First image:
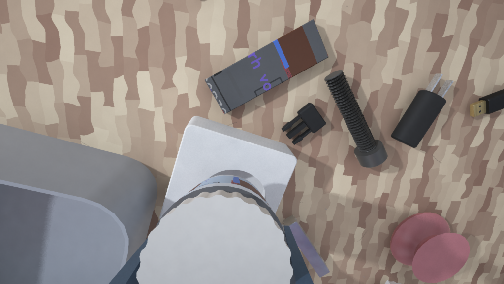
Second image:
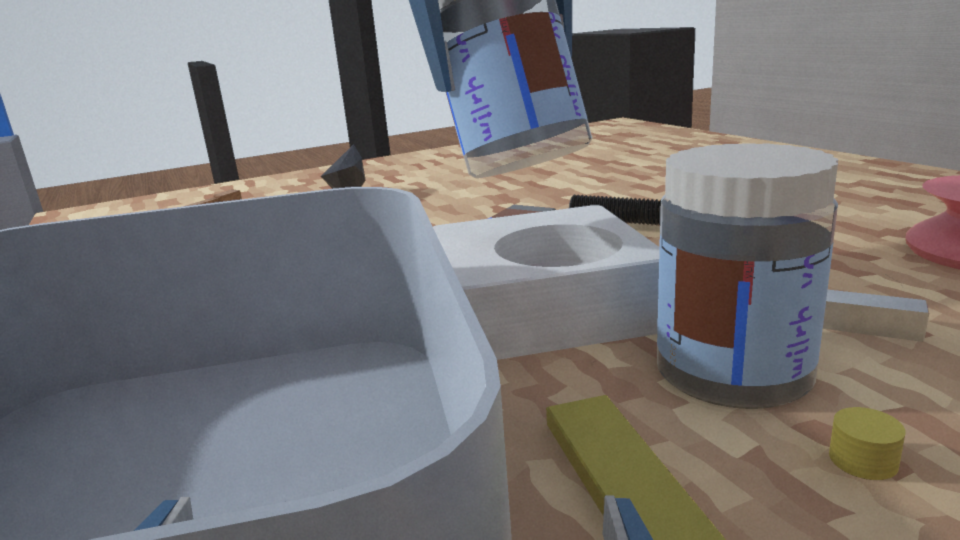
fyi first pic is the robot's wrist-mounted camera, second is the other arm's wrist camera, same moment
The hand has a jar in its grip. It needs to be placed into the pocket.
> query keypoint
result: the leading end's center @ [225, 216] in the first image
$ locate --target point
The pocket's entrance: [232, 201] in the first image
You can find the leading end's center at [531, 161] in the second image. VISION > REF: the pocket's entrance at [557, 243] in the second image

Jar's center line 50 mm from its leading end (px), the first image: [221, 243]
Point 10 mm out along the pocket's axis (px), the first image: [232, 208]
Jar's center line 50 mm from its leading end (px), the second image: [499, 47]
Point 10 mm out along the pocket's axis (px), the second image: [557, 221]
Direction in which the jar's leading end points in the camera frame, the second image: [0.27, 0.96, 0.06]
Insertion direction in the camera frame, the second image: [0.07, 0.93, 0.36]
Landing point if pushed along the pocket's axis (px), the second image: [534, 240]
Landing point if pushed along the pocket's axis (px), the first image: [225, 189]
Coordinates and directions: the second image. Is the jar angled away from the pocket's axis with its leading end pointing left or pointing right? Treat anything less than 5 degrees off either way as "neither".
Right
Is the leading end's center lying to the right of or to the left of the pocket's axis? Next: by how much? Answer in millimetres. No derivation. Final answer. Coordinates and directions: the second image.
Left, 10 mm
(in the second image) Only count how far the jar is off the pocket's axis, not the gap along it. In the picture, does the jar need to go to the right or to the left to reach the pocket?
It needs to go to the right.
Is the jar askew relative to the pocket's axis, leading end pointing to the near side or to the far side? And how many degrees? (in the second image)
Near side, 16 degrees
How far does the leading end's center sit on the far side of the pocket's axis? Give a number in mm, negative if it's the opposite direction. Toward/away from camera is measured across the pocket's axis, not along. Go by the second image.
6
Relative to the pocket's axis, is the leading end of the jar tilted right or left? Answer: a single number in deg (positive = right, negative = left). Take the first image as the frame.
2
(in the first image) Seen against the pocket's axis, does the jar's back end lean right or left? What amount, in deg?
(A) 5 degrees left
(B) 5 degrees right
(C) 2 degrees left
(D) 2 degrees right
C
